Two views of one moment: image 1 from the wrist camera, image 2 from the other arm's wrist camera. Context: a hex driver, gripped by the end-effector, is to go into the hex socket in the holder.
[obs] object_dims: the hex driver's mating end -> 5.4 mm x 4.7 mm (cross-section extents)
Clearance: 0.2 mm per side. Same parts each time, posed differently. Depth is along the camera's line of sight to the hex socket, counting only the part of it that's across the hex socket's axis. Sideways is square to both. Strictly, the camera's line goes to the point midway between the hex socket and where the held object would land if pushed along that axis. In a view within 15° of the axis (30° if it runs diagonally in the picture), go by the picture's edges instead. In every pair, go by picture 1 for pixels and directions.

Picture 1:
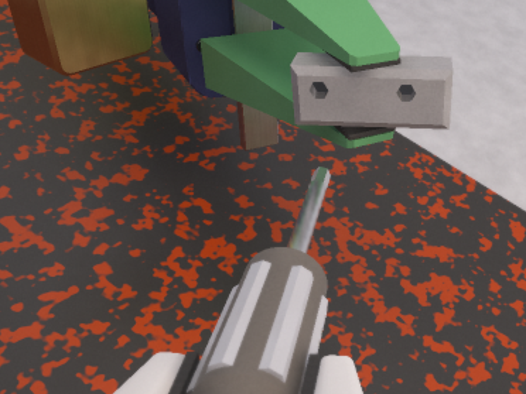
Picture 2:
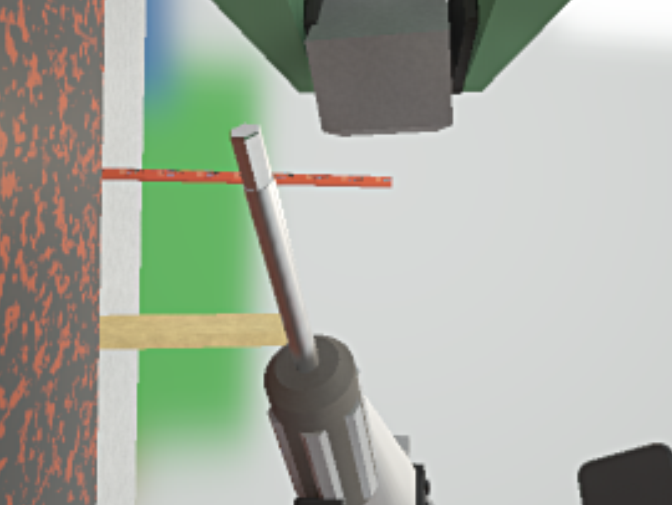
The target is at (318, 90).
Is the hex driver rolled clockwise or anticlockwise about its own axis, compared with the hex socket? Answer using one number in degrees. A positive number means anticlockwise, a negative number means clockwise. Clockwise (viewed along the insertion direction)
-15
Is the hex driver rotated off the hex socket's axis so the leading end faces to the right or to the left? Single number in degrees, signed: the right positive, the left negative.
1

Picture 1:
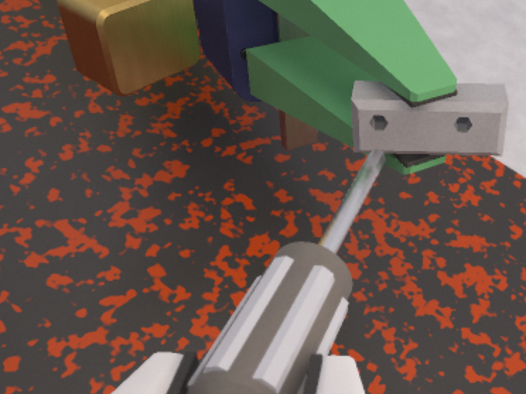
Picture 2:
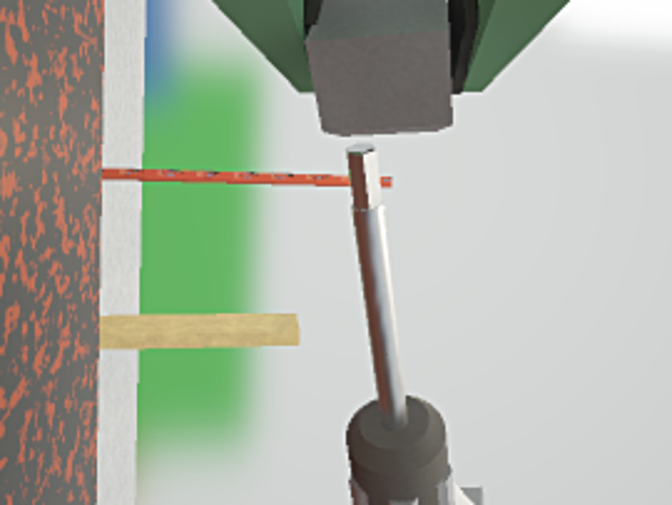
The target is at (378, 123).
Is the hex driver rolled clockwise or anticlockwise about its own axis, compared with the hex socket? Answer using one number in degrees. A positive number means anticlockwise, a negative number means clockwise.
-16
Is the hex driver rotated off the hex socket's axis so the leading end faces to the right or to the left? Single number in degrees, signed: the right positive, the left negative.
12
